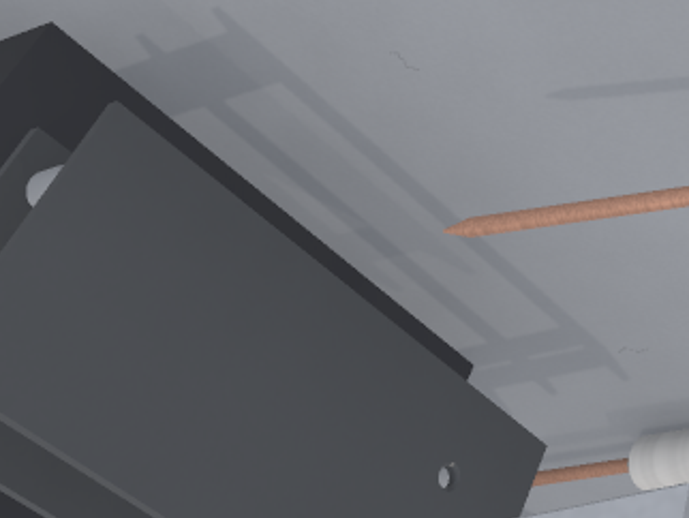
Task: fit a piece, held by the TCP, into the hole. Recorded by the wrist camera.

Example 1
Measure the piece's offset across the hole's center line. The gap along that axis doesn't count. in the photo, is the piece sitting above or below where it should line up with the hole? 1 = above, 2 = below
1
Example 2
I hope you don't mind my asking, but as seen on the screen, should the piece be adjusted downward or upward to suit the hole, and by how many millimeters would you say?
Downward, 29 mm
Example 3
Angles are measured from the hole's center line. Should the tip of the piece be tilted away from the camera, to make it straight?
Yes
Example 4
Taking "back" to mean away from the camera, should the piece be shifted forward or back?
back
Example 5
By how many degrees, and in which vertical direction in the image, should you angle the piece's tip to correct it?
4° down
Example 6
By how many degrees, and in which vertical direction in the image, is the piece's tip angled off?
4° up
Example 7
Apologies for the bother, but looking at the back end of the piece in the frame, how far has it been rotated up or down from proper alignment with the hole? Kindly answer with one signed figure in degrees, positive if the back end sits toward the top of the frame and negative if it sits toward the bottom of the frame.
-4°
